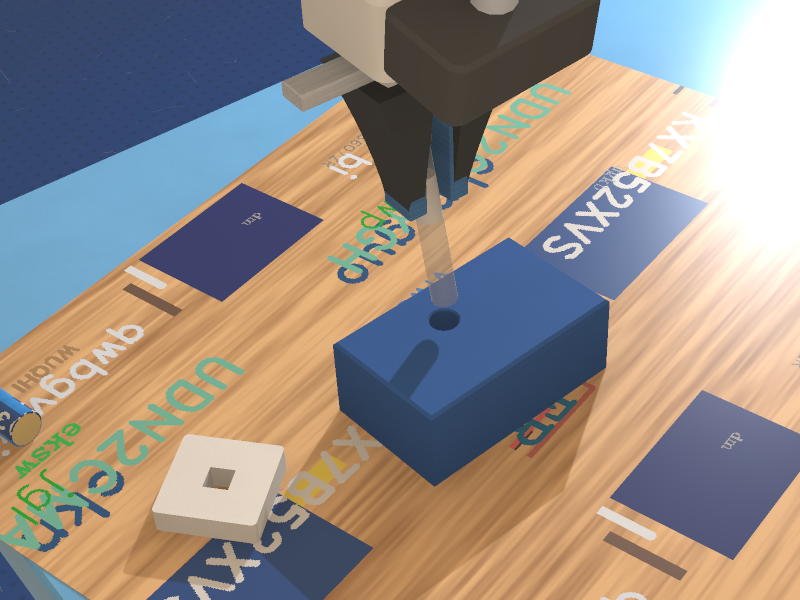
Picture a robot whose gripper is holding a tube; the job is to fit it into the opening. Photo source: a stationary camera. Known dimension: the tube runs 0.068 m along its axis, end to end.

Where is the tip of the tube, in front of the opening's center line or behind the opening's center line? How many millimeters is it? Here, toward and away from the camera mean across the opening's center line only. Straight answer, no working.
Behind, 0.4 mm
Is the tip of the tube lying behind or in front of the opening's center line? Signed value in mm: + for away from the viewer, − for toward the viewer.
0.4
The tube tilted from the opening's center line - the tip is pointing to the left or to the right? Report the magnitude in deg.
Right, 7°
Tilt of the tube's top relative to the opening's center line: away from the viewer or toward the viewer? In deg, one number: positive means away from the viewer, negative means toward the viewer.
10
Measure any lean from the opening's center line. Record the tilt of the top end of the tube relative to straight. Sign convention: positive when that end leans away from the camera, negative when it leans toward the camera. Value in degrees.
10°
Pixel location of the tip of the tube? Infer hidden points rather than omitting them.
(445, 300)
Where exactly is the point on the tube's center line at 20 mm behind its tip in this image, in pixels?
(436, 252)
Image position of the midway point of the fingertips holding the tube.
(426, 197)
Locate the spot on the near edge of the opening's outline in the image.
(444, 329)
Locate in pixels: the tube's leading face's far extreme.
(445, 294)
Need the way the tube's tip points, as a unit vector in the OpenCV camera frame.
[0.18, 0.84, 0.51]
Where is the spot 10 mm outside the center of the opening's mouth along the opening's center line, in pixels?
(443, 298)
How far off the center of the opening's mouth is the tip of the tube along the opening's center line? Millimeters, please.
8.7 mm
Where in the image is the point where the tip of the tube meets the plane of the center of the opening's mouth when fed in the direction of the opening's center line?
(445, 318)
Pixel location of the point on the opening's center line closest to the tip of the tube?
(443, 301)
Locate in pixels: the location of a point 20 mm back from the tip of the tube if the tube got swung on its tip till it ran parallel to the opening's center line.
(443, 256)
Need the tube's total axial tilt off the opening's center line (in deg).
12°
